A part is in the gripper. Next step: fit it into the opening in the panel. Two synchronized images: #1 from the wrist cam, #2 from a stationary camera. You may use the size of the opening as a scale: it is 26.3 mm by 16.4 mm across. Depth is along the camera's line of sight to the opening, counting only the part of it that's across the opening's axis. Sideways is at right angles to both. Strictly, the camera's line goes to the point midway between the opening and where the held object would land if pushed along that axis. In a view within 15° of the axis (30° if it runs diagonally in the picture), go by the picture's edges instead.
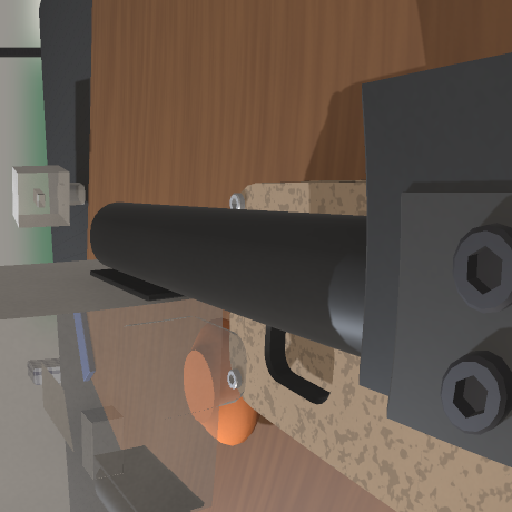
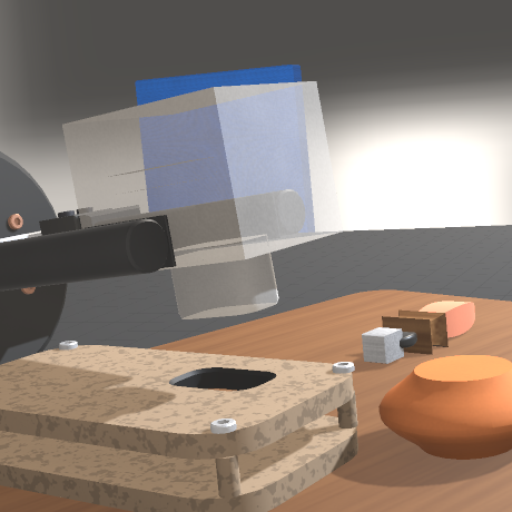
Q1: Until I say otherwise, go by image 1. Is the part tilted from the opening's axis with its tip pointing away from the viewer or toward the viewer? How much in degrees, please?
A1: away, 5.7 deg
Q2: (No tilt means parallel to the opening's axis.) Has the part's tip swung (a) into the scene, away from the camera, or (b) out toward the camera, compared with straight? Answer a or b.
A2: a
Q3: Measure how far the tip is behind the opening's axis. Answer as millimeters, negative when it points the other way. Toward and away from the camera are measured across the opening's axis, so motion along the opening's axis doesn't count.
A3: 5
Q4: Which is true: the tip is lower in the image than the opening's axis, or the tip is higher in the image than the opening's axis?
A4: higher
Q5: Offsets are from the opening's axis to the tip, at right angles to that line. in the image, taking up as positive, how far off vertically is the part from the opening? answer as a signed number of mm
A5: +3 mm
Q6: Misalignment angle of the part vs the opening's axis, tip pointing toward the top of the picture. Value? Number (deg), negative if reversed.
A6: 2.2
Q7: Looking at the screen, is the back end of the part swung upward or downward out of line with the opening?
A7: downward
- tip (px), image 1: [214, 356]
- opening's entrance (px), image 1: [296, 355]
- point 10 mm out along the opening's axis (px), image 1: [259, 362]
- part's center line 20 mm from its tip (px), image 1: [133, 371]
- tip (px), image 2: [229, 311]
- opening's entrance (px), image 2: [222, 378]
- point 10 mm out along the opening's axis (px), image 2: [218, 341]
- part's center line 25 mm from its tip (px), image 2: [211, 215]
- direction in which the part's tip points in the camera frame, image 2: [0.18, 0.98, 0.05]
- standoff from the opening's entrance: 19 mm
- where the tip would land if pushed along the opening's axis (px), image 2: [236, 381]
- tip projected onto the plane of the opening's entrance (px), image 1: [283, 344]
